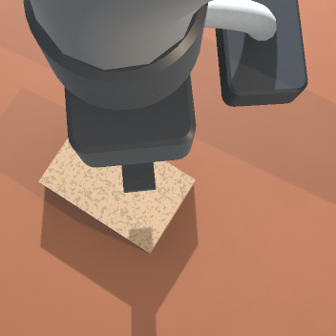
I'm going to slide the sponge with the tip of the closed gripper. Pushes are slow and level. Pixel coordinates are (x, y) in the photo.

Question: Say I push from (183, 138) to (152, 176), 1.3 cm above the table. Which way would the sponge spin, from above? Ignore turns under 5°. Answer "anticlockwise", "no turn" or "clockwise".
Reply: clockwise
